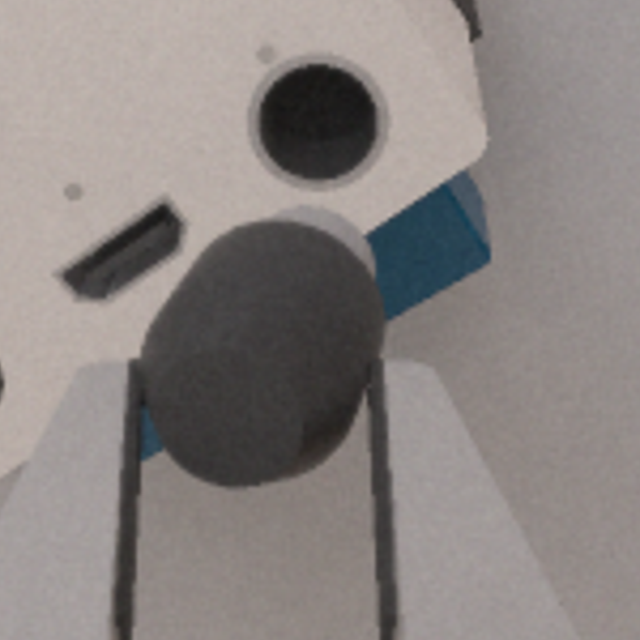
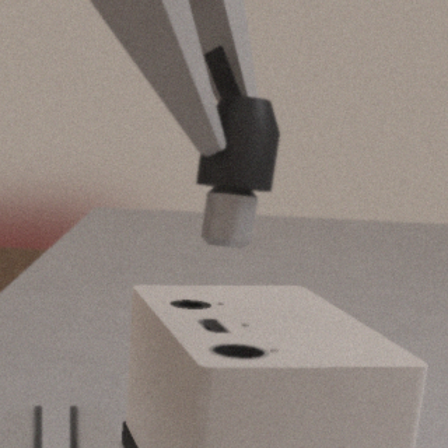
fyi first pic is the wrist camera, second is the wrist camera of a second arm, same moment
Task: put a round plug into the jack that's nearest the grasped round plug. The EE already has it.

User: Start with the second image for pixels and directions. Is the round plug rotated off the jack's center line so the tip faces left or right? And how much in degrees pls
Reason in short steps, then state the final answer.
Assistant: Tip at [225, 246]
30 mm back along its center line: [243, 118]
If it were straight, that would be at [235, 117]
The difference has a component of 7.5 px right
At about 4.32 px/mm, that's 7.5 / 4.32 = 1.7 mm
Its back end leans asin(1.7 / 30) = 3° that way, so its tip points left
Answer: Left, 3 degrees
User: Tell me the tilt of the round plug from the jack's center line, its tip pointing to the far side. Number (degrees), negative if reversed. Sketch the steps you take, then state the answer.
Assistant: If it were straight, the round plug would be seen about 81° from end-on
It's seen about 89° from end-on
Its back end leans 89 - 81 = 8° to the far side, so its tip points to the near side
Answer: -8
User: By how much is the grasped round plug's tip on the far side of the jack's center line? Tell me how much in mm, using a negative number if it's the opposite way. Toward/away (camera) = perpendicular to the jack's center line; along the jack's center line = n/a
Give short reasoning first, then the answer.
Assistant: The second image: tip at [225, 246], jack at [238, 351]
The first image: tip at [313, 261], jack at [317, 123]
Let g be the gap along the axis, d the offset away from the second image's camera, and s the offset to the right in the second image
s ≈ -5.4 mm
In the second image it looks 25.1 mm out along the axis: 0.97 g + 0.26 d = 25.1
In the first image it looks 1.0 mm across the axis (right is positive): -0.9 d - 0.43 s = 1.0
Solving: g = 25.5 mm, d = 1.5 mm
Answer: 1.5
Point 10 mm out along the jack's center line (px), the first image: [314, 152]
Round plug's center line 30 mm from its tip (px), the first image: [240, 396]
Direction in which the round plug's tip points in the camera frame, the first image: [0.22, -0.41, 0.88]
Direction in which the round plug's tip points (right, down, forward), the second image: [-0.11, 0.97, 0.20]
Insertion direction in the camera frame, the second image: [-0.03, 0.94, 0.33]
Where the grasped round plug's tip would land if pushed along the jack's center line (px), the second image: [216, 348]
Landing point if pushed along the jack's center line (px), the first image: [321, 174]
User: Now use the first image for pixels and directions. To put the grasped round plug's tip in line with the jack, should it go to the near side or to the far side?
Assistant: Near side
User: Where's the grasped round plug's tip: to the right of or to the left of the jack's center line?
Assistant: Right
